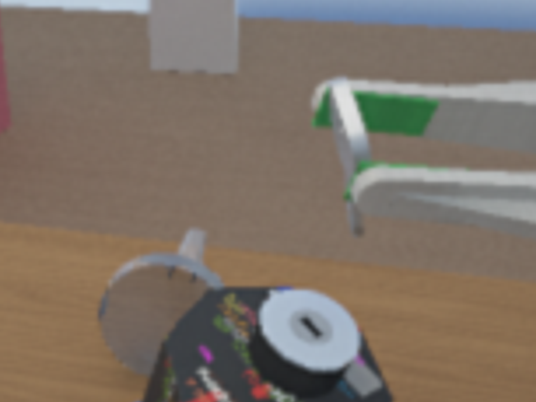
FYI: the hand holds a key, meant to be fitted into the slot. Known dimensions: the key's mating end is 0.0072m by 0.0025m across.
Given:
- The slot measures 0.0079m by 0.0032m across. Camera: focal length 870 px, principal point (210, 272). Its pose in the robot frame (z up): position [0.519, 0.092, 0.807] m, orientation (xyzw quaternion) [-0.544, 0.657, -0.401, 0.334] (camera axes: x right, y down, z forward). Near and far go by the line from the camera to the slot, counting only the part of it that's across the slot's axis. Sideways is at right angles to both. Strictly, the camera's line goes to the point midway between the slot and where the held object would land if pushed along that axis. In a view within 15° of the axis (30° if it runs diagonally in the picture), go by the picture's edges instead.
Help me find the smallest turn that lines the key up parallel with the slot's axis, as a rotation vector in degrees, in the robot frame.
[25, 12, 12]

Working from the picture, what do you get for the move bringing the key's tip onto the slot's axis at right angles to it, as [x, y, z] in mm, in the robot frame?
[-1.4, 0.3, -0.5]

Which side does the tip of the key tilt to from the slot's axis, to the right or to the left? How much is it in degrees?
15° right

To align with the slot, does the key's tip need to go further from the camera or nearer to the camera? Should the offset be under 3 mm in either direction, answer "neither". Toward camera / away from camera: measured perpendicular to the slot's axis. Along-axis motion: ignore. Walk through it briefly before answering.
Tip at (357, 232), slot at (311, 327)
Gap along the axis ≈ 36.3 mm
Pushed straight in, it lands at (310, 323)
Its miss has a component of 3.3 px further from the camera
Scale that way ≈ 2.43 px/mm
Offset = 3.3 / 2.43 = 1.4 mm
=> neither

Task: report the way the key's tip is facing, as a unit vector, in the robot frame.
[0.51, -0.28, -0.81]

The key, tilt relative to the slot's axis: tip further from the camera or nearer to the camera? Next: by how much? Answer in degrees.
26° further

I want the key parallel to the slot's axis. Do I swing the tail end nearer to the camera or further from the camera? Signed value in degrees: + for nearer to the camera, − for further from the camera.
-26

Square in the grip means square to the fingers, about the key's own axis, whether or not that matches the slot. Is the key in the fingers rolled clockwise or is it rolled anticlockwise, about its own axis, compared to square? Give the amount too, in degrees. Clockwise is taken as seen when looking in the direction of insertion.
Can't tell exactly from this view: somewhere between 16° clockwise and 31° anticlockwise. A closer look or another angle would help.
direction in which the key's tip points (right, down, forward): [0.18, 0.47, 0.87]
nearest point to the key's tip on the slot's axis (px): (357, 236)
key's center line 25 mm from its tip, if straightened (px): (395, 157)
